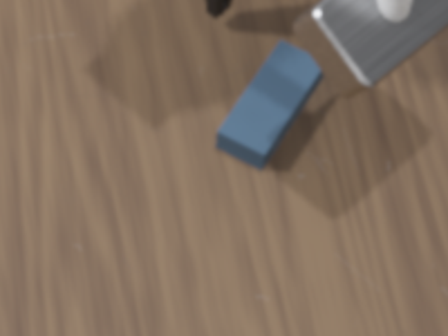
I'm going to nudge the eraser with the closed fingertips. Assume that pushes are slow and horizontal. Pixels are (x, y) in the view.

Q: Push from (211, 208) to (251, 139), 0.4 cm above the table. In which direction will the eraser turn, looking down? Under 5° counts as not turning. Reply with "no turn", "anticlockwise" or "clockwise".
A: no turn
